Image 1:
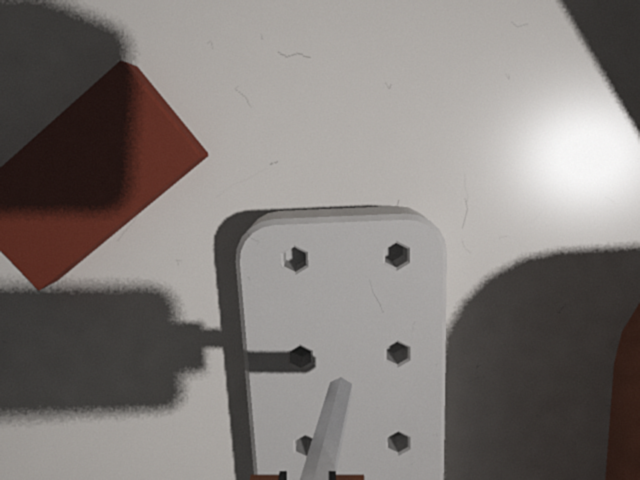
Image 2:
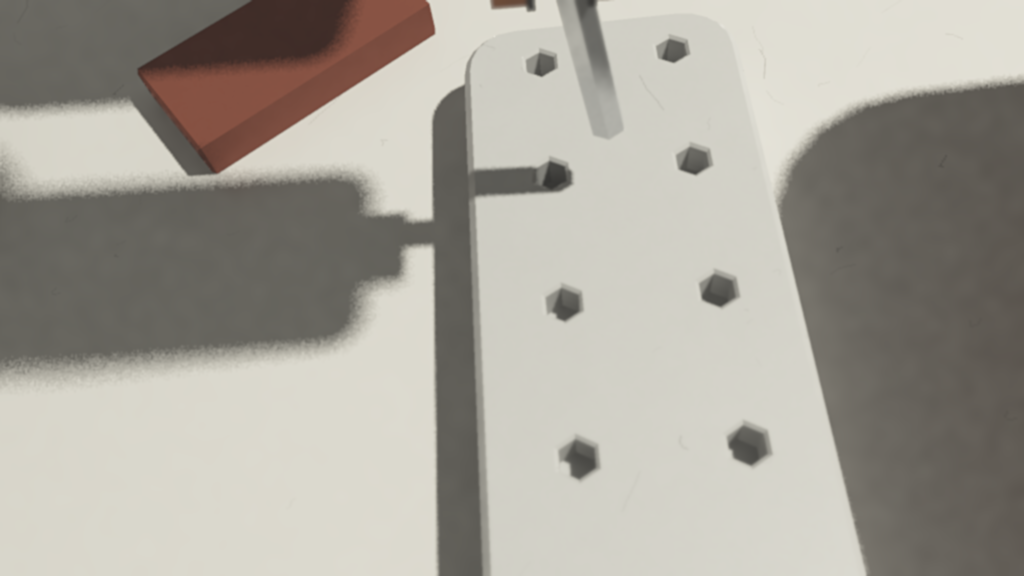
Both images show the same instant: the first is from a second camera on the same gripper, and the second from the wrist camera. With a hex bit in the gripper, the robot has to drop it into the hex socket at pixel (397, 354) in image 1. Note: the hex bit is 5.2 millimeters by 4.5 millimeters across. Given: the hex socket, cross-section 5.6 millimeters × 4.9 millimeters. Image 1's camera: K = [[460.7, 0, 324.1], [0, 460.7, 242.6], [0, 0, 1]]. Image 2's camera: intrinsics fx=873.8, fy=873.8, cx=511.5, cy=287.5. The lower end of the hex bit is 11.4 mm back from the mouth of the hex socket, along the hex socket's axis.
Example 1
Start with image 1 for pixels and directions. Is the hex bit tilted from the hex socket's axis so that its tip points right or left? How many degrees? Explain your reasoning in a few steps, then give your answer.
Tip at (341, 388)
20 mm back along its center line: (325, 449)
If it were straight, that would be at (345, 453)
The difference has a component of 18.9 px left
At about 6.2 px/mm, that's 18.9 / 6.2 = 3.0 mm
Its back end leans asin(3.0 / 20) = 9° that way, so its tip points right
So: 9 degrees right
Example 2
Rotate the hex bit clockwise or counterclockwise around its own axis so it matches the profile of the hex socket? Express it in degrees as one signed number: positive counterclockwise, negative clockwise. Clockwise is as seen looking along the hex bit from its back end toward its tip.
+2
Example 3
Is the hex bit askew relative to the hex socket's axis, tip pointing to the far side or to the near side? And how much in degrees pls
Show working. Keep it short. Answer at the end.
Tip at (341, 388)
20 mm back along its center line: (325, 449)
If it were straight, that would be at (345, 453)
The difference has a component of 6.2 px to the near side
At about 5.5 px/mm, that's 6.2 / 5.5 = 1.1 mm
Its back end leans asin(1.1 / 20) = 3° that way, so its tip points to the far side
So: 3 degrees to the far side
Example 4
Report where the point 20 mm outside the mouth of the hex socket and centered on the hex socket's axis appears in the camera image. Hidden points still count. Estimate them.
(414, 402)
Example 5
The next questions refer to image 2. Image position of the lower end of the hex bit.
(608, 127)
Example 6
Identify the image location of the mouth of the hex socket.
(692, 158)
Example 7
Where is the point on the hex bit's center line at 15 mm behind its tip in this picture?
(589, 52)
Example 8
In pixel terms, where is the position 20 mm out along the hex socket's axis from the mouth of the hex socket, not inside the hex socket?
(705, 68)
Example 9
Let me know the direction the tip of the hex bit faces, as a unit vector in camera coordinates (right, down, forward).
[0.25, 0.48, 0.84]
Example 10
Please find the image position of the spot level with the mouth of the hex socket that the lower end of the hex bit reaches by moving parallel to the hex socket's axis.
(608, 174)
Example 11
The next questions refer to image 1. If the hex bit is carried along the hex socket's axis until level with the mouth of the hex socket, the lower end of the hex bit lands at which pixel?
(339, 361)
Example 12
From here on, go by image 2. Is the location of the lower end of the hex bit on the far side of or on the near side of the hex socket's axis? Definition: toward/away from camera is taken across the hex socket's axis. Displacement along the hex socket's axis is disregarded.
Near side
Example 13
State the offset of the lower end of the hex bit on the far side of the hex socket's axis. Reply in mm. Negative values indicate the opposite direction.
-3.9
